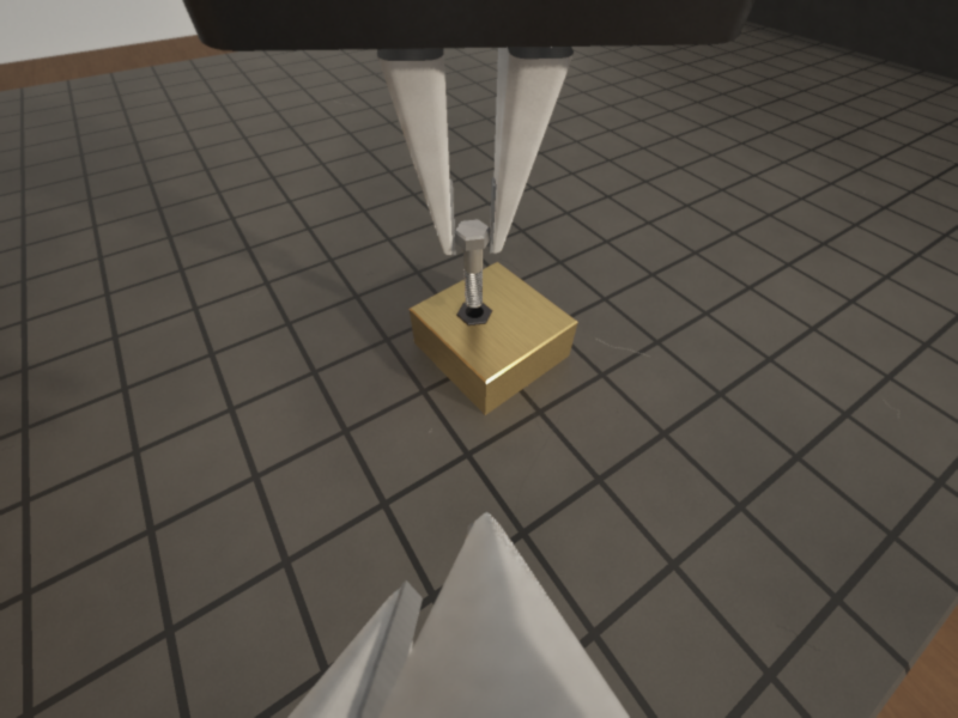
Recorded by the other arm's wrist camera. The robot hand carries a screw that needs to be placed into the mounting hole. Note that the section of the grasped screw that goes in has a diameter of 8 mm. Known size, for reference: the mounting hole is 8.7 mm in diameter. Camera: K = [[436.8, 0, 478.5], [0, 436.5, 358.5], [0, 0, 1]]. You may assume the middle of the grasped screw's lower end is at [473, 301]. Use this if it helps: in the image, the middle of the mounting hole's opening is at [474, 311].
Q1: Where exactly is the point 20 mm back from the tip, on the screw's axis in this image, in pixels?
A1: [473, 266]

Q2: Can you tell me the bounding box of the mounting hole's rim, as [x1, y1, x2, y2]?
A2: [465, 305, 483, 318]

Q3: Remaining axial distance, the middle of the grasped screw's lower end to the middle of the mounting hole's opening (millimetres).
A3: 7.6 mm

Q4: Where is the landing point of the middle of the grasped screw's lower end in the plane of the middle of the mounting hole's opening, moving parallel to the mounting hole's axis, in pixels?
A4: [473, 313]

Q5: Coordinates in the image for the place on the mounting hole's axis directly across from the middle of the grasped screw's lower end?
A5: [474, 299]

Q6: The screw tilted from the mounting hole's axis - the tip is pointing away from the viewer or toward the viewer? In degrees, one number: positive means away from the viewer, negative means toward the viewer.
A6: 0

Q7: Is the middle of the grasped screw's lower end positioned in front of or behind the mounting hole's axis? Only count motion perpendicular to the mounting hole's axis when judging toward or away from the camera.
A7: In front

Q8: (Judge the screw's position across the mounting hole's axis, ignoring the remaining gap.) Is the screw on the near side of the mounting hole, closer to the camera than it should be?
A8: Yes

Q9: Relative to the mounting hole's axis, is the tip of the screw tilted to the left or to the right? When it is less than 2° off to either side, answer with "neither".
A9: neither

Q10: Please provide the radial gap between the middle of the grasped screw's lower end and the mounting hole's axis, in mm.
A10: 1.5
